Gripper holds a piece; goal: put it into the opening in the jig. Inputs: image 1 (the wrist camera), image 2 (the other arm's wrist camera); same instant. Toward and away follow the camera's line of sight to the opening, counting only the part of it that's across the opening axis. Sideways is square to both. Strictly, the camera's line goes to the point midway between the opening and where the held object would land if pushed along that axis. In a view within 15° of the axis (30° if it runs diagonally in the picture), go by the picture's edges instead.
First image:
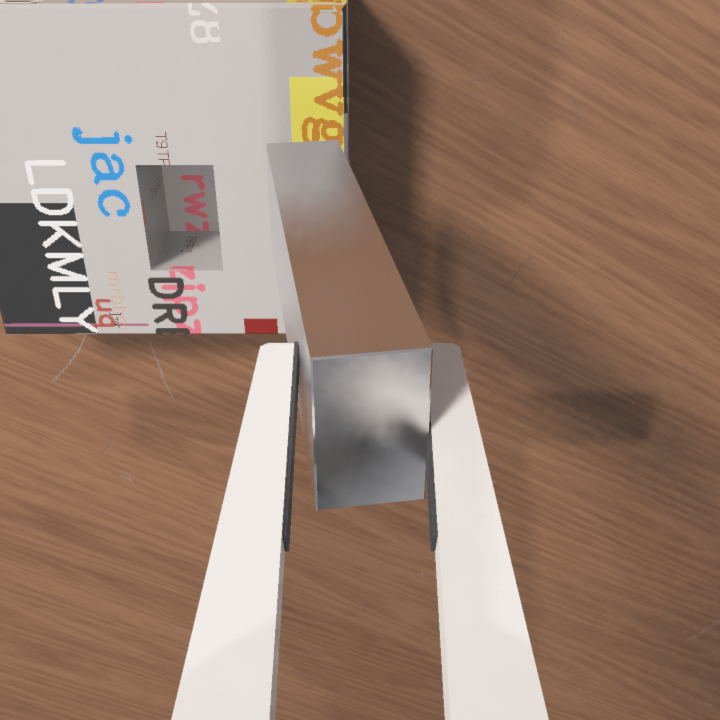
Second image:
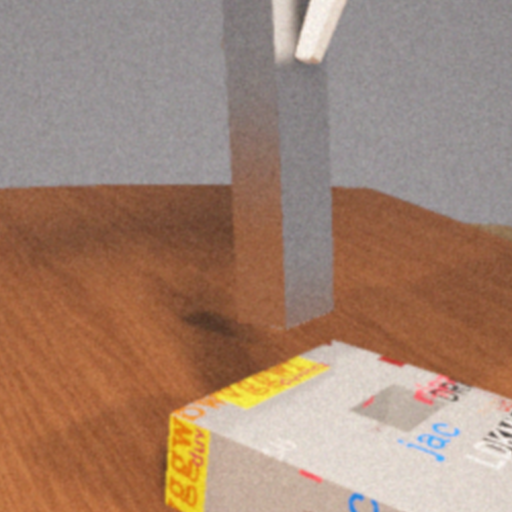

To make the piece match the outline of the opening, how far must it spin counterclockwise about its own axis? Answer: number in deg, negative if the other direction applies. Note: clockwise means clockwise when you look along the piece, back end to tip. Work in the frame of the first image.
0
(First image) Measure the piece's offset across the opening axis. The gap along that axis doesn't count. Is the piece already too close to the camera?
Yes
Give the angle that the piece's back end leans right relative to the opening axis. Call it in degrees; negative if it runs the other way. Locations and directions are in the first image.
+8
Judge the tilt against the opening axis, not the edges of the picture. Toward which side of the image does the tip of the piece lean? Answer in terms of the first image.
Left
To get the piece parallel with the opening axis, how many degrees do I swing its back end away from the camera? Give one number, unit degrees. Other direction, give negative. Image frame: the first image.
+4
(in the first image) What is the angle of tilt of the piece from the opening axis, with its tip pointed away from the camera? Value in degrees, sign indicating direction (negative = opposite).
+4
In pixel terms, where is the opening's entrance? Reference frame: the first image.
(180, 219)
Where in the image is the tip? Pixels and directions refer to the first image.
(304, 196)
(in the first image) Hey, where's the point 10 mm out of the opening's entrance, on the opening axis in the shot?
(173, 235)
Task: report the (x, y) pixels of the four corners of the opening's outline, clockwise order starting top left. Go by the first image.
(135, 164), (213, 164), (223, 270), (150, 270)
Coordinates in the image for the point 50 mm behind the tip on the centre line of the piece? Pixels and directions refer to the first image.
(333, 300)
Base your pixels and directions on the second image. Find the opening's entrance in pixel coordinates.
(400, 406)
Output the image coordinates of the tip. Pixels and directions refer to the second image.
(286, 316)
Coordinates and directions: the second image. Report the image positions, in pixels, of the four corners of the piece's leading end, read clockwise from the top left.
(238, 323), (287, 305), (333, 310), (285, 329)
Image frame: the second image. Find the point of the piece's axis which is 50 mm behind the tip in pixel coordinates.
(280, 134)
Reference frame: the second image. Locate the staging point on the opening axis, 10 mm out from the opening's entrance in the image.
(406, 373)
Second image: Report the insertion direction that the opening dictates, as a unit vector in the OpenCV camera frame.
[-0.07, 0.89, 0.45]
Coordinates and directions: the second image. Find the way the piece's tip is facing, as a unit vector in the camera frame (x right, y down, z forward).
[0.05, 0.93, 0.37]
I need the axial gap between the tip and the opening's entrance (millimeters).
20 mm
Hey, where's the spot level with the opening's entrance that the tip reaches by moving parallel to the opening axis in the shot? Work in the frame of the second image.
(279, 384)
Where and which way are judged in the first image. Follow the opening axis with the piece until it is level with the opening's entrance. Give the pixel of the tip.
(308, 166)
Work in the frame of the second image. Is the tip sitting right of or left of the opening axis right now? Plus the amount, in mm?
Left, 35 mm
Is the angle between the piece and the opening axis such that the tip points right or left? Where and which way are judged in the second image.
Right
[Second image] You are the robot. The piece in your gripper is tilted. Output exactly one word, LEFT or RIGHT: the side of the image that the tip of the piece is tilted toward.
RIGHT
